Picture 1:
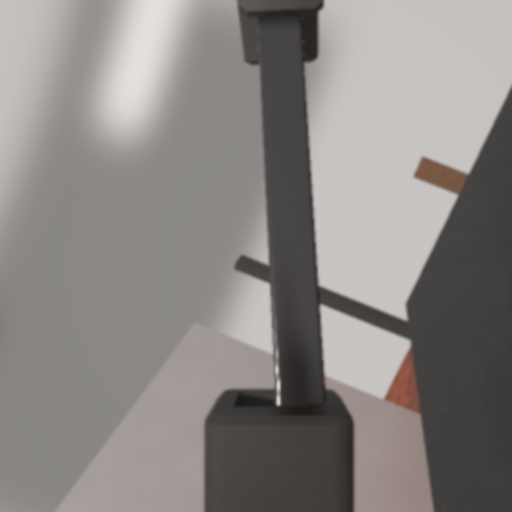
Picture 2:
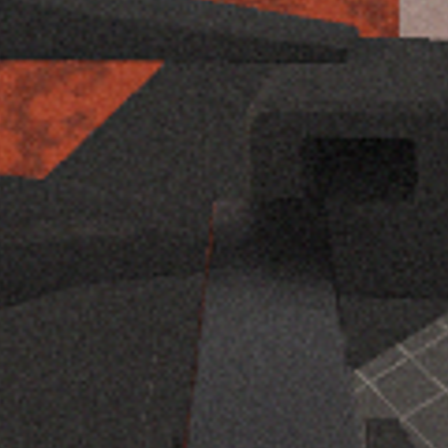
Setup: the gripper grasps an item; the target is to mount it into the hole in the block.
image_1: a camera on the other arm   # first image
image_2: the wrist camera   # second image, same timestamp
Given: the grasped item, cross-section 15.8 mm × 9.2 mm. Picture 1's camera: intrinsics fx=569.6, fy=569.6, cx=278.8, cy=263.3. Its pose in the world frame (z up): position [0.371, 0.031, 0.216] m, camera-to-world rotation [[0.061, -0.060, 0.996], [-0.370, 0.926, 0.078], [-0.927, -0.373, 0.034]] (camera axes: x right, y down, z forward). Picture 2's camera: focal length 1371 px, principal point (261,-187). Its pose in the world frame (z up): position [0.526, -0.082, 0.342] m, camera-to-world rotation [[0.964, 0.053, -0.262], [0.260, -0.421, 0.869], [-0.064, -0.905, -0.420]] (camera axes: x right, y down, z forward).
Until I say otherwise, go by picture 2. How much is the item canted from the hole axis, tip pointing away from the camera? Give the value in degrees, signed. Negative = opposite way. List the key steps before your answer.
Tip at (269,230)
50 mm back along its center line: (271,375)
If it were straight, that would be at (195,397)
The difference has a component of 47.0 px nearer to the camera
At about 8.97 px/mm, that's 47.0 / 8.97 = 5.2 mm
Its back end leans asin(5.2 / 50) = 6° that way, so its tip points further from the camera
=> 6

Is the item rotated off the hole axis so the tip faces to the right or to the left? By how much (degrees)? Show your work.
Tip at (269,230)
50 mm back along its center line: (271,375)
If it were straight, that would be at (195,397)
The difference has a component of 63.5 px to the right
At about 9.51 px/mm, that's 63.5 / 9.51 = 6.7 mm
Its back end leans asin(6.7 / 50) = 8° that way, so its tip points to the left
=> left, 8 degrees

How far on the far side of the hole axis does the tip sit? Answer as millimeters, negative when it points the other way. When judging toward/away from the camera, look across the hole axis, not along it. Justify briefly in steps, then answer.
Picture 2: tip at (269,230), hole at (358,171)
Picture 1: tip at (299,404), hole at (258,399)
Let g be the gap along the axis, d the offset away from picture 2's camera, and s the offset to the right in picture 2
s ≈ -9.0 mm
In picture 2 it looks 11.6 mm out along the axis: 0.32 g + 0.95 d + 0.07 s = 11.6
In picture 1 it looks -0.9 mm out along the axis: 0.98 g - 0.07 d + 0.17 s = -0.9
Solving: g = 1.5 mm, d = 12.4 mm
=> 12.4
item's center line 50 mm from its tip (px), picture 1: (286,159)
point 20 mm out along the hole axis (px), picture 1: (258,305)
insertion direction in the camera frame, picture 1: [0.00, 1.00, -0.05]
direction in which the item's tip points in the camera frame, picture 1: [0.05, 0.98, -0.21]
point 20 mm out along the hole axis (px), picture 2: (344,220)
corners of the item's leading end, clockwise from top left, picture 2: (212,199), (323,197), (325,261), (214,263)
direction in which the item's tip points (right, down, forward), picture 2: [0.00, 0.00, 1.00]
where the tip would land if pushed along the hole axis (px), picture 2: (270,226)
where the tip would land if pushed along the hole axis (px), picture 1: (299,412)

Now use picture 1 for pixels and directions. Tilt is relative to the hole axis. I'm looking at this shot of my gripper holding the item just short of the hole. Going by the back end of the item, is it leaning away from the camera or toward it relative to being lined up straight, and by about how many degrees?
Away from the camera, 9°

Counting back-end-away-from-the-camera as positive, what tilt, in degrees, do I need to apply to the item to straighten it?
-9 degrees
